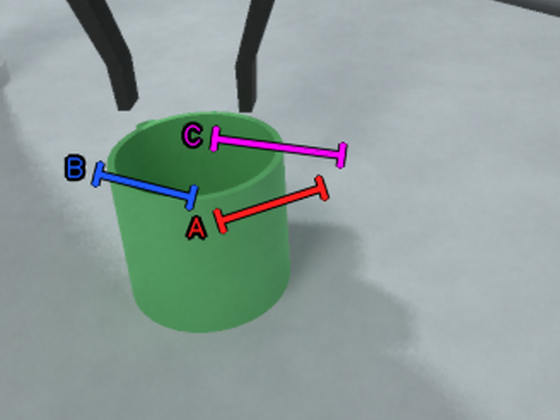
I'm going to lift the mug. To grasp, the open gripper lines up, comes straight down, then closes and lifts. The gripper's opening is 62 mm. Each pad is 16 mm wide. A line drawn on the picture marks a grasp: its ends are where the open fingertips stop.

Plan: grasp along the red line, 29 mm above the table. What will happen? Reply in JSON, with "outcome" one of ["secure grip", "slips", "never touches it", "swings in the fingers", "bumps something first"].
{"outcome": "secure grip"}
